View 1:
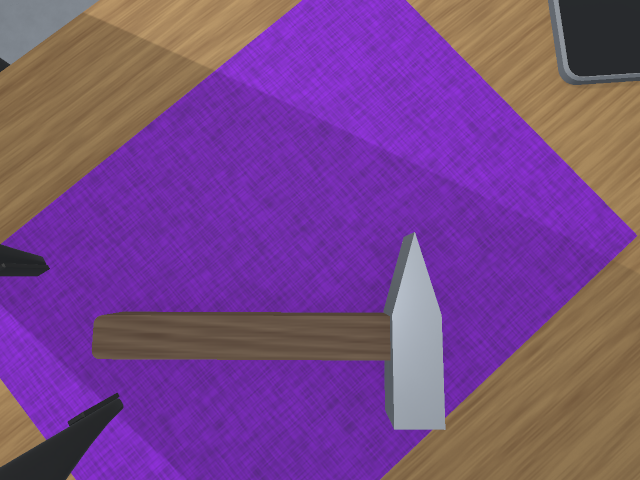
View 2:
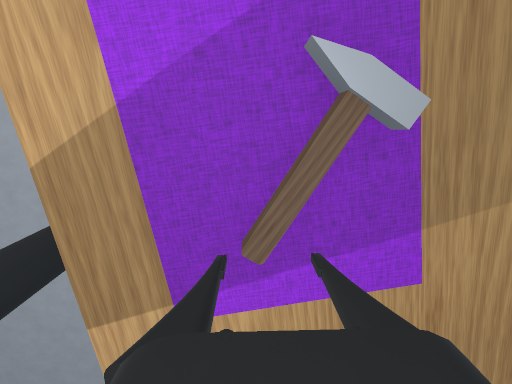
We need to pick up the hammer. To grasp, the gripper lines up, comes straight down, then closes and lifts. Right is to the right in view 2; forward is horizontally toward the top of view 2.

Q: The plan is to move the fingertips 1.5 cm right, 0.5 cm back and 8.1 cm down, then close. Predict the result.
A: It swings in the fingers, since they grip too far from its center of mass.

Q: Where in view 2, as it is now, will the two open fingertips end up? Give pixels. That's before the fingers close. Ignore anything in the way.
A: (251, 218) and (306, 218)

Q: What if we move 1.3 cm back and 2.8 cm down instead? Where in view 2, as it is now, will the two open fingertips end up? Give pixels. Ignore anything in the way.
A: (230, 255) and (300, 254)

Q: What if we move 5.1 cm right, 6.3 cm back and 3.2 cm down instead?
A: (298, 310) and (362, 309)

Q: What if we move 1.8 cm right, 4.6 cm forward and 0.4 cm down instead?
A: (257, 180) and (344, 179)

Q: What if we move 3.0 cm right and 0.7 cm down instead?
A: (275, 252) and (355, 250)

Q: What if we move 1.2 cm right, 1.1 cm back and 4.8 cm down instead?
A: (248, 241) and (311, 240)

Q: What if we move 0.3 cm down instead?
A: (227, 255) and (309, 254)

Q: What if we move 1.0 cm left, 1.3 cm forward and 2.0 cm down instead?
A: (213, 226) and (289, 224)

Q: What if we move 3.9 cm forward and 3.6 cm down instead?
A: (229, 182) and (301, 181)
